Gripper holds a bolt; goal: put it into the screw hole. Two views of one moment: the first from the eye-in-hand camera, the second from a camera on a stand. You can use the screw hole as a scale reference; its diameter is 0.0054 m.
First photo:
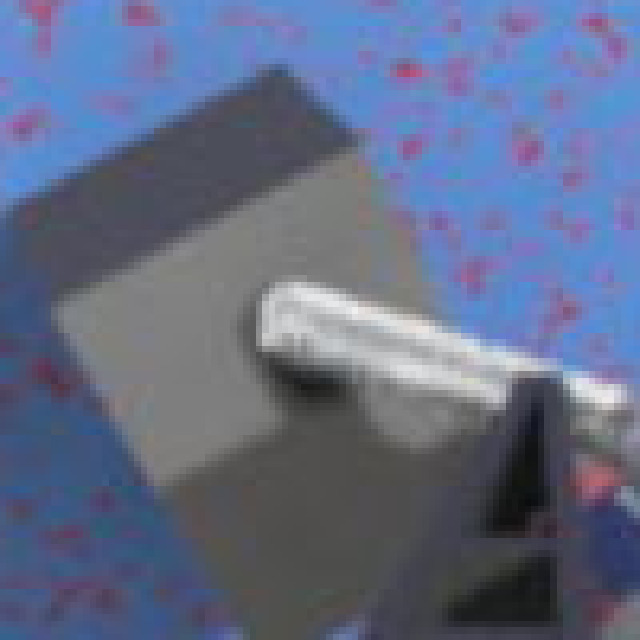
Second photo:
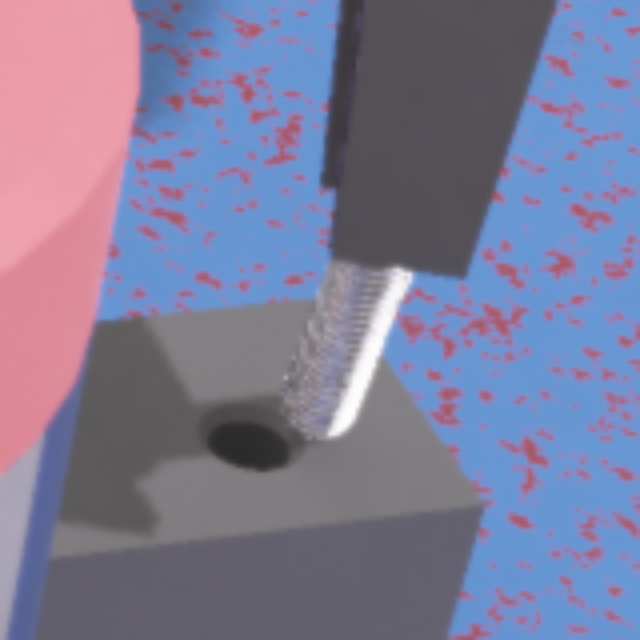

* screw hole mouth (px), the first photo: (321, 364)
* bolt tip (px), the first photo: (285, 318)
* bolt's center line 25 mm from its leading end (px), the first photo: (563, 412)
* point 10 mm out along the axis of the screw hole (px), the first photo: (358, 415)
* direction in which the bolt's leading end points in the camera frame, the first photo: [-0.71, -0.24, 0.66]
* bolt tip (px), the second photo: (315, 408)
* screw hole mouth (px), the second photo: (251, 436)
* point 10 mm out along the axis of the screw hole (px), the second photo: (279, 315)
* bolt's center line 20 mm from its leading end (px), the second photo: (367, 274)
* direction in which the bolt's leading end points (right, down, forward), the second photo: [0.06, 0.39, 0.92]
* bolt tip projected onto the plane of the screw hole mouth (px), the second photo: (312, 422)
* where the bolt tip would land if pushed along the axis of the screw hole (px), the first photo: (281, 313)

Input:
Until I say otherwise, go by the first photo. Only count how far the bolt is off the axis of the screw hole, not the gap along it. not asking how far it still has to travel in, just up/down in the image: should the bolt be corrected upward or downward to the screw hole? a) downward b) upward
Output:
a

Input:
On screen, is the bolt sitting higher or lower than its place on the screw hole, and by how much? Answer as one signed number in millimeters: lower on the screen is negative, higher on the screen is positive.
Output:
+4 mm

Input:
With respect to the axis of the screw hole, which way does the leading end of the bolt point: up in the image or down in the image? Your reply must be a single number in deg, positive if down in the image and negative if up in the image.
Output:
0.0

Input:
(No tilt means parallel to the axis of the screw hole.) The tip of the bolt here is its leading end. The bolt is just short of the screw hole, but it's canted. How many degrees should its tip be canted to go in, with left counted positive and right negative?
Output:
-28.1°

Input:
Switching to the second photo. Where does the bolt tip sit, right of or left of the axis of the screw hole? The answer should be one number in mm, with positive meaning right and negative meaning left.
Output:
4

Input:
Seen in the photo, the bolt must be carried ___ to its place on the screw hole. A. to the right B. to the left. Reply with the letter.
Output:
B
